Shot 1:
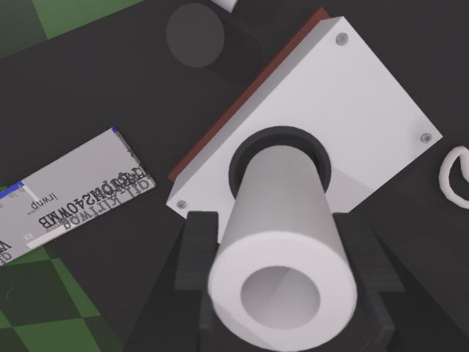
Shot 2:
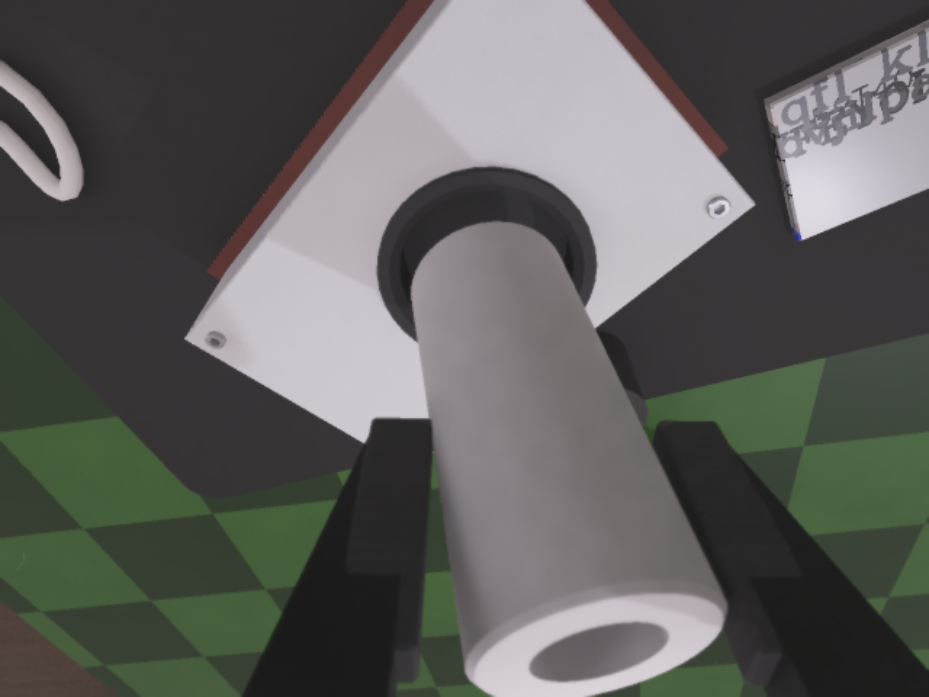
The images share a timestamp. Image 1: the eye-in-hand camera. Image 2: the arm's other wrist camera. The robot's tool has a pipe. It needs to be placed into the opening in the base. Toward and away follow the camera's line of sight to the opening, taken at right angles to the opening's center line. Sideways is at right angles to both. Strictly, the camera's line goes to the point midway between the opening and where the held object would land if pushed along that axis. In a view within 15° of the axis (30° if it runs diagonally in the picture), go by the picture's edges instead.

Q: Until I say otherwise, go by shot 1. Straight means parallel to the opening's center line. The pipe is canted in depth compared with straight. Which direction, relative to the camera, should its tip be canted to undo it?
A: Toward the camera
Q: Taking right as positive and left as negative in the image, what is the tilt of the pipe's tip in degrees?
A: 6°
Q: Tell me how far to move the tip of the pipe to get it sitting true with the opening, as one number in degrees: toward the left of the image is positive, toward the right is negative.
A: 6°
